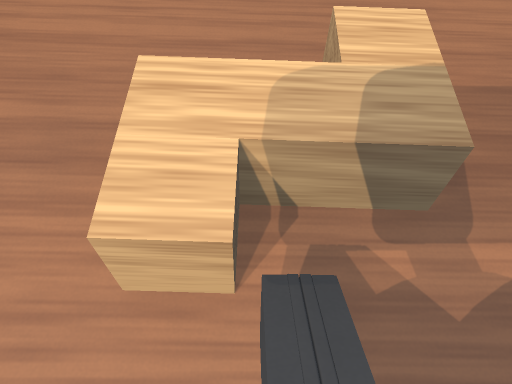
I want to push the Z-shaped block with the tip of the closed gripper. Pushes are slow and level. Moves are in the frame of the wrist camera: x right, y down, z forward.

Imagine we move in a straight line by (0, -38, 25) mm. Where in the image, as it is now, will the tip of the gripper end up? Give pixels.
(287, 130)

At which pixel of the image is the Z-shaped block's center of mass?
(288, 135)

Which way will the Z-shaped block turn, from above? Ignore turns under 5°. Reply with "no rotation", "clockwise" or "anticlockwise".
no rotation
